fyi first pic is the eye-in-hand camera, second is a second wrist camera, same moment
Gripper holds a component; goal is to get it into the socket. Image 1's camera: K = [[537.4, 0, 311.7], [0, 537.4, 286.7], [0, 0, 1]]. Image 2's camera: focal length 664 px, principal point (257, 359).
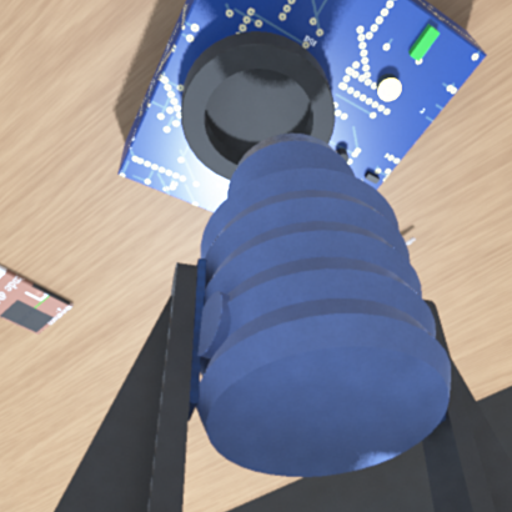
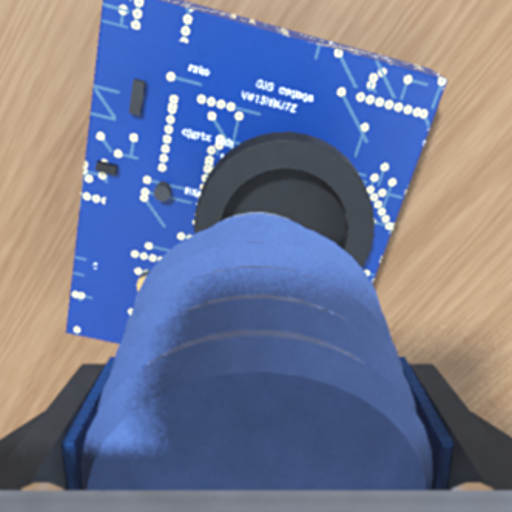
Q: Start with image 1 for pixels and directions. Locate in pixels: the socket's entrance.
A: (259, 122)
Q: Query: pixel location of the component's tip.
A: (290, 181)
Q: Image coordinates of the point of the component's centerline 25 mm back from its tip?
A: (299, 240)
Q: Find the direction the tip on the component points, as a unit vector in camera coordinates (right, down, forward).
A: [-0.12, -0.71, 0.69]
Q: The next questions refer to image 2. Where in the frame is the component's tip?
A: (257, 276)
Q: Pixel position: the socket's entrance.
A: (284, 232)
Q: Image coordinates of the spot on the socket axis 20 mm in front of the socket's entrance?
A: (287, 262)
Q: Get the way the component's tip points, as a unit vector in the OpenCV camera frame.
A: [0.00, -0.52, 0.85]
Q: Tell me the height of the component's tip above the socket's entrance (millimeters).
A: 29.1
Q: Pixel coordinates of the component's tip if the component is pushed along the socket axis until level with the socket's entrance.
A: (257, 231)
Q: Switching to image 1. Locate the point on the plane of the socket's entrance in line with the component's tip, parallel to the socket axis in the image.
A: (281, 128)
